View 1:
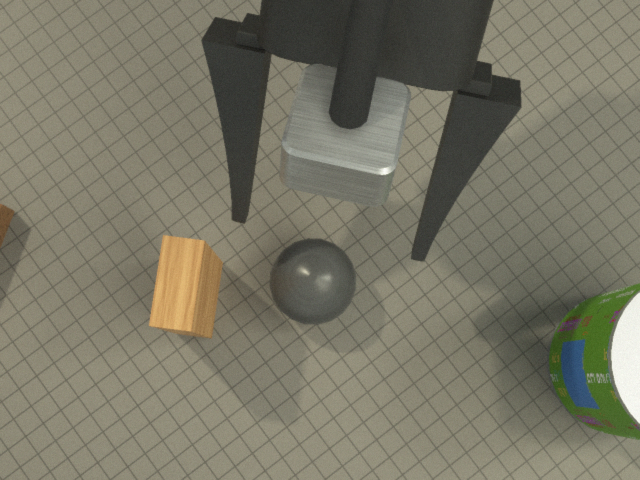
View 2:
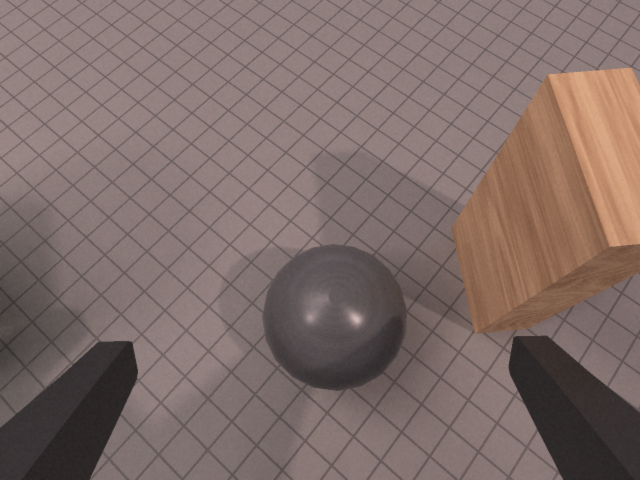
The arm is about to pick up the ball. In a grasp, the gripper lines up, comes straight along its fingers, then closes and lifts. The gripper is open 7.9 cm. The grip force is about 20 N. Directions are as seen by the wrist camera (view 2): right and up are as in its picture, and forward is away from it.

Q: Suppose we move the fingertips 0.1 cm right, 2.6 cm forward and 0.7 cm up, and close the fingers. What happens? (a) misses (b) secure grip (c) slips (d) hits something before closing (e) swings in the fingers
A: c
